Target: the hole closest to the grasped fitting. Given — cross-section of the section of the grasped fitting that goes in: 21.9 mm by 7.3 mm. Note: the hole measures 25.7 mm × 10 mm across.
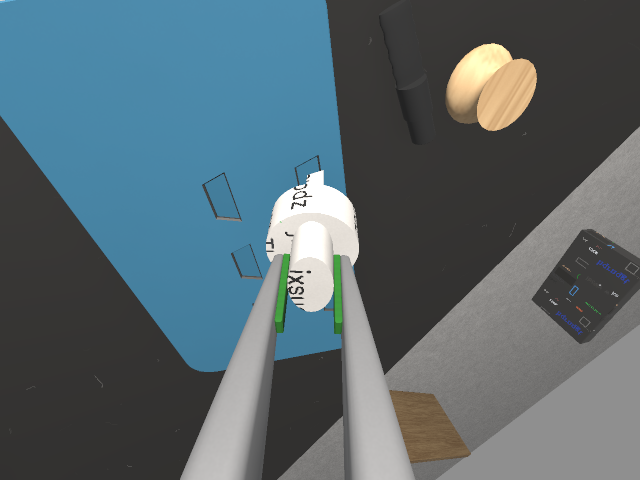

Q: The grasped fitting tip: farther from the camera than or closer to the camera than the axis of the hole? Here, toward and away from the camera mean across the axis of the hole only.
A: Farther

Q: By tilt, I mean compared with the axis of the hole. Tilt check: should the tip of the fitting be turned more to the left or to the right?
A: left

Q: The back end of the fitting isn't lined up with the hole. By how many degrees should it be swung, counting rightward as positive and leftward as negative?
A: +8°
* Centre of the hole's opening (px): [310, 184]
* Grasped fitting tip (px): [315, 189]

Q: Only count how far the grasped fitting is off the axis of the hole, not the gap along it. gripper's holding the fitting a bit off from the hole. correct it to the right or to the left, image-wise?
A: to the left
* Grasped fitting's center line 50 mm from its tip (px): [311, 268]
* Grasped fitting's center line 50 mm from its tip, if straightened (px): [331, 265]
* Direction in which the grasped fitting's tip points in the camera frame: [0.02, -0.66, 0.75]
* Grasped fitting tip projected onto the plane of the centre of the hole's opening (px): [314, 187]

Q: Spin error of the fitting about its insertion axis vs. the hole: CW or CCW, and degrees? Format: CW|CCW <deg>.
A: CW 8
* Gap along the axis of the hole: 2 mm
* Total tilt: 8°
